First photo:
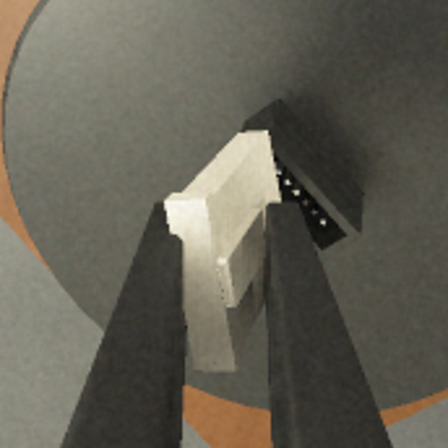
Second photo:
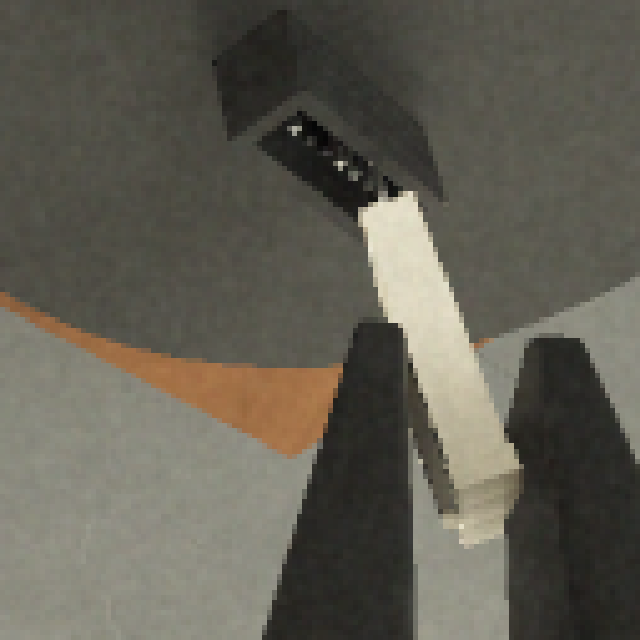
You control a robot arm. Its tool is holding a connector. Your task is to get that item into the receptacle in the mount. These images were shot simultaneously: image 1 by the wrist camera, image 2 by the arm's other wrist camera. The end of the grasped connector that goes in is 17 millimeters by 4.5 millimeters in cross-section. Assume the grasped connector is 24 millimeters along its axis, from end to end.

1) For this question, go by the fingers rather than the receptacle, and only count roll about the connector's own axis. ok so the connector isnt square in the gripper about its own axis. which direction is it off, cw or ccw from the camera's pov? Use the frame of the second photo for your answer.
ccw
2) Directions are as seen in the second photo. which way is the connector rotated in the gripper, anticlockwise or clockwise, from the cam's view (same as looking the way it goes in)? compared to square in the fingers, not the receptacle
anticlockwise
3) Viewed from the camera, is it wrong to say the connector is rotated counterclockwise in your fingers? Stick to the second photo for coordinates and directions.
No
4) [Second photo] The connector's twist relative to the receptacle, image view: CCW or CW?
CW
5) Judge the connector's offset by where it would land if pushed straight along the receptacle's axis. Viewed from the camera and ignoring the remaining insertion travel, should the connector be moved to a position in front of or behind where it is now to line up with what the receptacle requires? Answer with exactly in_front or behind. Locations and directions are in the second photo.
in_front
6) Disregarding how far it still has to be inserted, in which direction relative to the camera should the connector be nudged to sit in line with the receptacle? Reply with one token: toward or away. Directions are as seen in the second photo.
toward
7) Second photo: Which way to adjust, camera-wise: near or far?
Near.
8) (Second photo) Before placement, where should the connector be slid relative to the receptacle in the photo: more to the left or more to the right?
It should be slid more to the left.
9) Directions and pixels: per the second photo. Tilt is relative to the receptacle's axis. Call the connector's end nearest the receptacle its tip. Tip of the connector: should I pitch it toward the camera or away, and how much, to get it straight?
Away, 14°
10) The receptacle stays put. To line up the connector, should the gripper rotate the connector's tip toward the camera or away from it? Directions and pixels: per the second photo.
Rotate the tip 14° away from the camera.
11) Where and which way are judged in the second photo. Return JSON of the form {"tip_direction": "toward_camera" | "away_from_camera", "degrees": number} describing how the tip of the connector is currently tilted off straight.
{"tip_direction": "toward_camera", "degrees": 14}
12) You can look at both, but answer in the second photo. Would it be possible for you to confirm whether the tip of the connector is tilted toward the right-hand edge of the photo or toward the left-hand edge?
It is tilted toward the left-hand edge.
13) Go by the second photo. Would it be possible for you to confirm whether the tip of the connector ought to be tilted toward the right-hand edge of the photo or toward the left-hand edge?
It ought to be tilted toward the right-hand edge.
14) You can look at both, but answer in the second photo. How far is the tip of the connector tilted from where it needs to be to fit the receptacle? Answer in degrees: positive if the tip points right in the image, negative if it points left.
-4°
